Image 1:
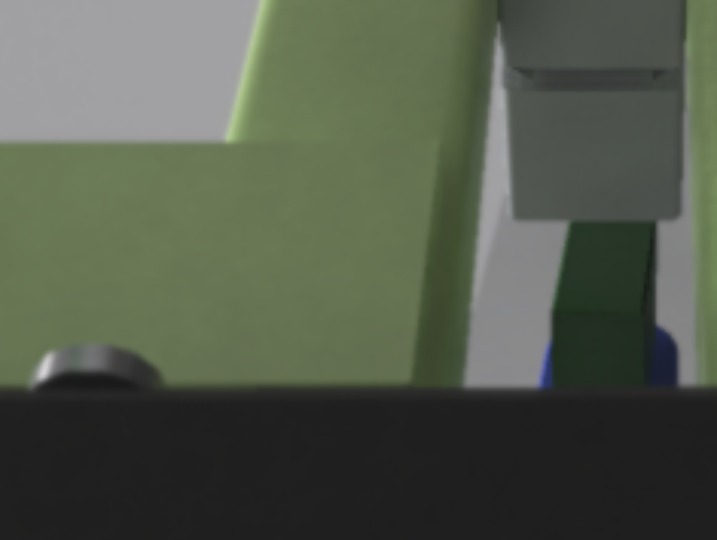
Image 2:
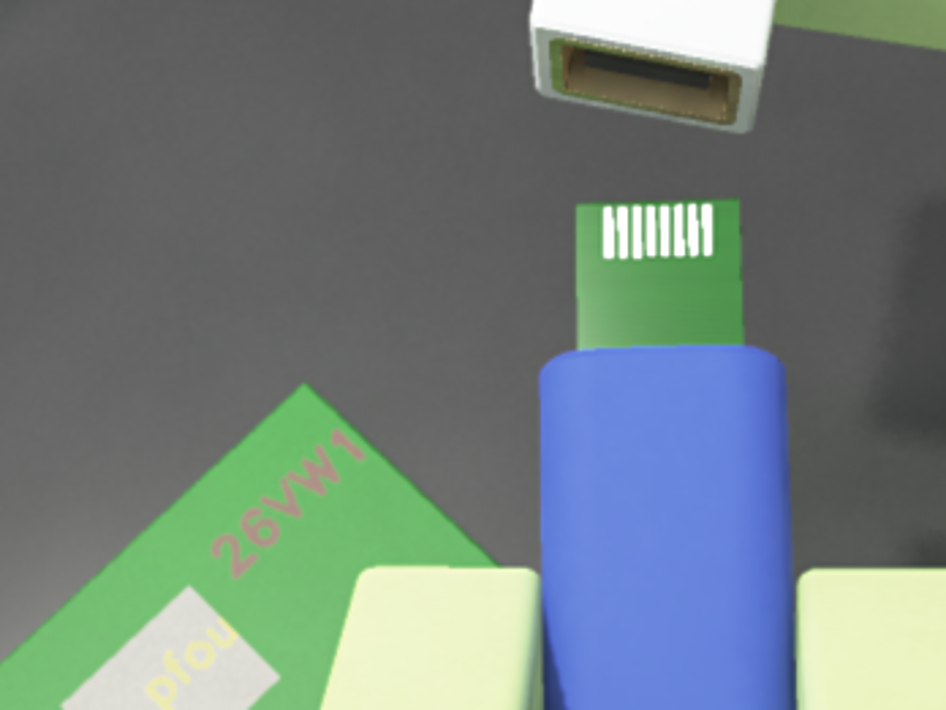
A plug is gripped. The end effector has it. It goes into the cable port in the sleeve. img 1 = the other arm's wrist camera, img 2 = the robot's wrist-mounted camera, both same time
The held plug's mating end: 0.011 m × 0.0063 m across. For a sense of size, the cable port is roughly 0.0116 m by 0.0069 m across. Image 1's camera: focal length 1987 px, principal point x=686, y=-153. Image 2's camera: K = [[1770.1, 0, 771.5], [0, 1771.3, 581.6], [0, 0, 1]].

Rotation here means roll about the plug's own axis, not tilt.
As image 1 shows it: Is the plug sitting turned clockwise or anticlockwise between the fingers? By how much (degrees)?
clockwise, 2°

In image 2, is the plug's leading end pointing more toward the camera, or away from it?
away

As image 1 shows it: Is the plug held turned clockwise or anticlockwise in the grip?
clockwise
